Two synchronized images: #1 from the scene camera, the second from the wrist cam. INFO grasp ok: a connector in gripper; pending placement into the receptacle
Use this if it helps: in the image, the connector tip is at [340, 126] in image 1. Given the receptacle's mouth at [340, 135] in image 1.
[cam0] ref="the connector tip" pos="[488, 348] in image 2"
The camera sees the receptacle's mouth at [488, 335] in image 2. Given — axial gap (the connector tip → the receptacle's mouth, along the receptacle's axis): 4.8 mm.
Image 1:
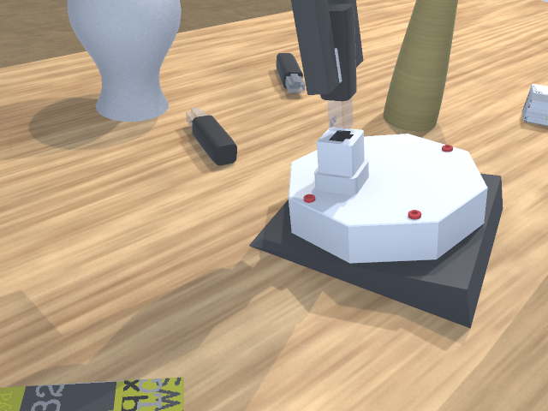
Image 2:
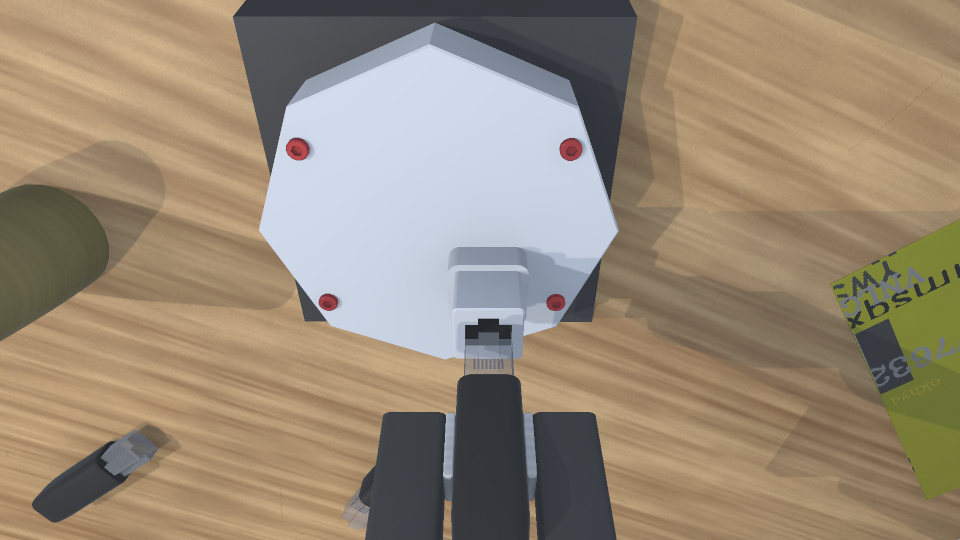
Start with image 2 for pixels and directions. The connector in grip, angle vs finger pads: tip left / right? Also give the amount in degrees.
0°

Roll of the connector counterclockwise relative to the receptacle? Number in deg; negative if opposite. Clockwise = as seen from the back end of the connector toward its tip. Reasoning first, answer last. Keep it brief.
Across its tip, its midline runs from [465, 348] to [511, 348]
Matched to the receptacle, that would run from [465, 348] to [511, 348]
So it's rolled about 0°
Answer: 0

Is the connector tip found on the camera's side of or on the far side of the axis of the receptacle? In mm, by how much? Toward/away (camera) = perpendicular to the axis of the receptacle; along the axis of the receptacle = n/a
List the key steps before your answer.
Image 2: tip at [488, 348], receptacle at [488, 335]
Image 1: tip at [340, 126], receptacle at [340, 135]
Let g be the gap along the axis, d the offset away from image 2's camera, and s the offset to the right in image 2
s ≈ 0.0 mm
In image 2 it looks 3.2 mm out along the axis: 0.68 g + 0.74 d = 3.2
In image 1 it looks 0.1 mm across the axis (right is positive): -0.94 d - 0.35 s = 0.1
Solving: g = 4.8 mm, d = -0.1 mm
Answer: Camera's side, 0.1 mm
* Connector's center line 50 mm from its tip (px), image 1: [335, 15]
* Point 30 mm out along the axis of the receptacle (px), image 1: [337, 73]
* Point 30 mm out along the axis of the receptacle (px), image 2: [489, 430]
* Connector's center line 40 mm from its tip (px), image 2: [489, 491]
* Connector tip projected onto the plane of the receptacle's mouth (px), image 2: [488, 335]
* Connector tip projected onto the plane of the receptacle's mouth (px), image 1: [340, 135]
